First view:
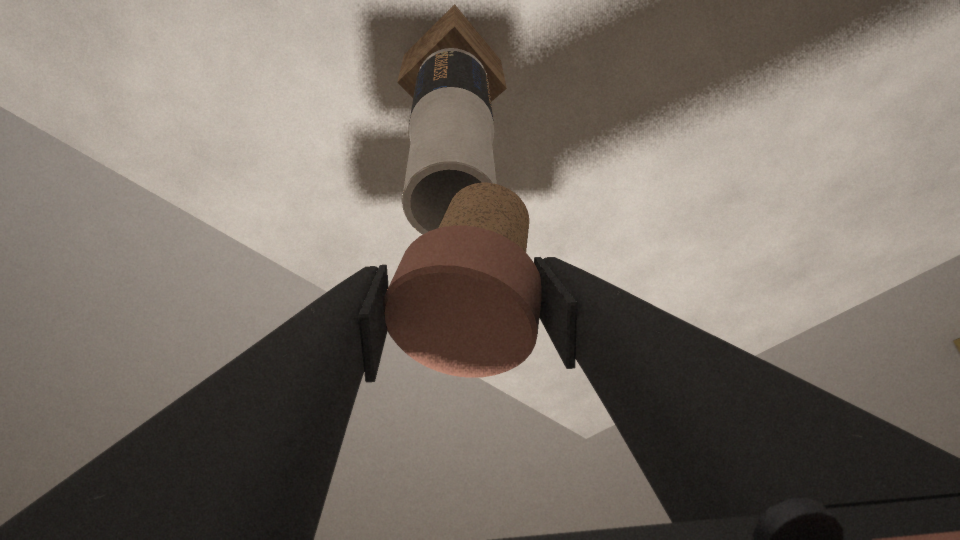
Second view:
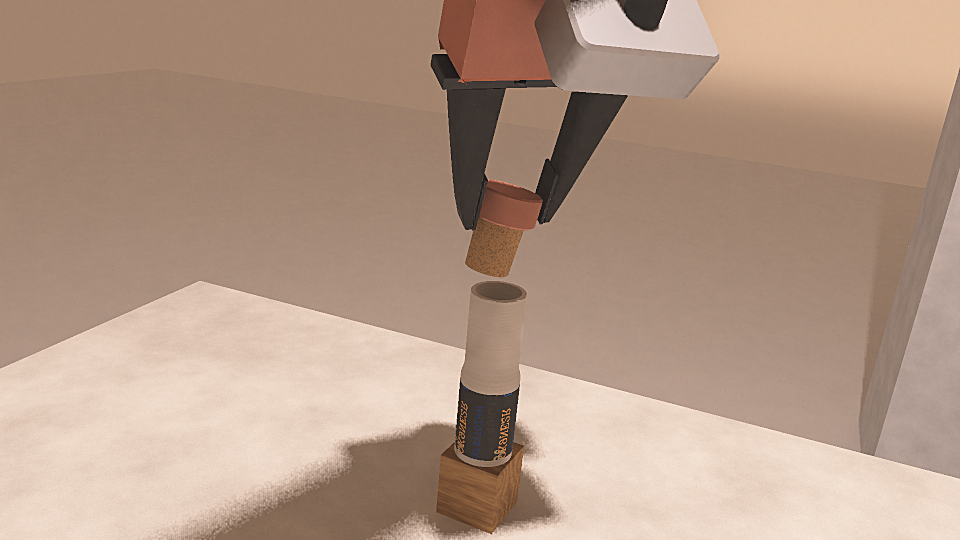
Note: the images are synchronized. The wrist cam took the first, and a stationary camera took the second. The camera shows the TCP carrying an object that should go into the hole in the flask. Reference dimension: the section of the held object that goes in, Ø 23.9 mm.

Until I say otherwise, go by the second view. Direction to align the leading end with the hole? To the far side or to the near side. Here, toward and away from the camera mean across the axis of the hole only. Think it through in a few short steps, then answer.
The second view: leading end at (486, 268), hole at (498, 290)
The first view: leading end at (488, 218), hole at (450, 205)
Let g be the gap along the axis, d the offset away from the second view's camera, and s the offset to the right in the second view
s ≈ -7.4 mm
In the second view it looks 10.7 mm out along the axis: 0.93 g + 0.37 d = 10.7
In the first view it looks 3.5 mm out along the axis: 0.56 g + 0.77 d - 0.31 s = 3.5
Solving: g = 15.3 mm, d = -9.6 mm
Answer: Far side
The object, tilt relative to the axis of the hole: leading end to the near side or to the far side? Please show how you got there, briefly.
Leading end at (486, 268)
30 mm back along its center line: (503, 212)
If it were straight, that would be at (491, 211)
The difference has a component of 1.2 px to the far side
At about 0.56 px/mm, that's 1.2 / 0.56 = 2.1 mm
Its rear end leans asin(2.1 / 30) = 4° that way, so its leading end points to the near side
Answer: Near side
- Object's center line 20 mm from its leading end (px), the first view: (475, 264)
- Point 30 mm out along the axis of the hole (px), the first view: (449, 270)
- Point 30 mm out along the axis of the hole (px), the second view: (504, 236)
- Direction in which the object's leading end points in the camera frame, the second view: [-0.28, 0.92, 0.28]
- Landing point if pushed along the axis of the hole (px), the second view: (484, 296)
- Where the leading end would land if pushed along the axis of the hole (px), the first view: (485, 189)
